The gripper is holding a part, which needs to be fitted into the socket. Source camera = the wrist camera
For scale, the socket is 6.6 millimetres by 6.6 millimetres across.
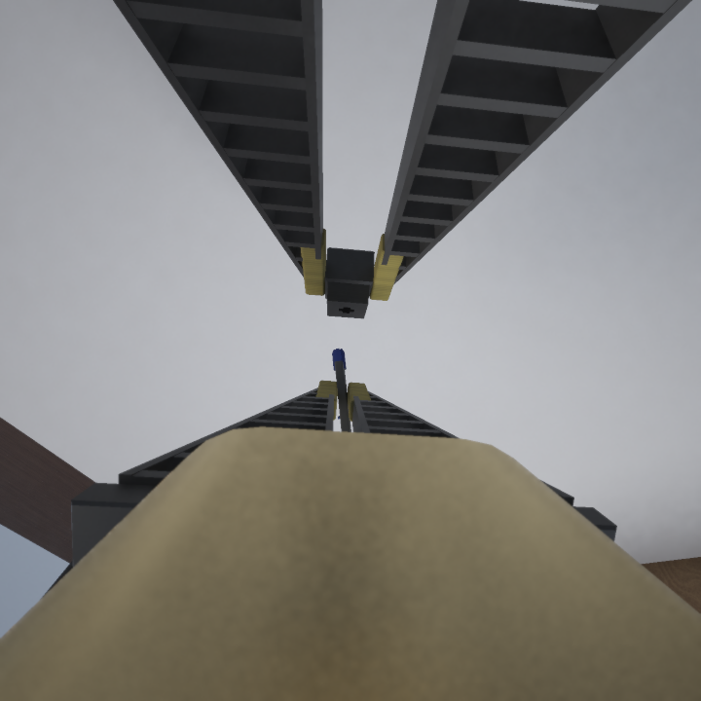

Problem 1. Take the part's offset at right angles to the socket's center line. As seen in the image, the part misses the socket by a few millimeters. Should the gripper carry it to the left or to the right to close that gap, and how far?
To the right, 3 mm
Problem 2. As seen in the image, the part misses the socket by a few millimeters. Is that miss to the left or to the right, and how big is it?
To the left, 3 mm
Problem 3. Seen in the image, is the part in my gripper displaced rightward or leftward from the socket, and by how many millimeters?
Leftward, 3 mm
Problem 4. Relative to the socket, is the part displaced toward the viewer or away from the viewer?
Away from the viewer
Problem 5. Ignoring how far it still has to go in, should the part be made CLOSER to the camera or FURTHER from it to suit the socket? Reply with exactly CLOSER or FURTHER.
CLOSER
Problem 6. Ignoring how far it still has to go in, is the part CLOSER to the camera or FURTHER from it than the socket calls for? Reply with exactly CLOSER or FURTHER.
FURTHER
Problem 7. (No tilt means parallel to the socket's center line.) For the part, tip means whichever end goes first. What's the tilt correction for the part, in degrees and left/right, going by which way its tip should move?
9° right
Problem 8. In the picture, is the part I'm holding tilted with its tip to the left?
Yes
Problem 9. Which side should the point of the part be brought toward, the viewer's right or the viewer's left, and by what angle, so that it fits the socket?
The viewer's right, 9°
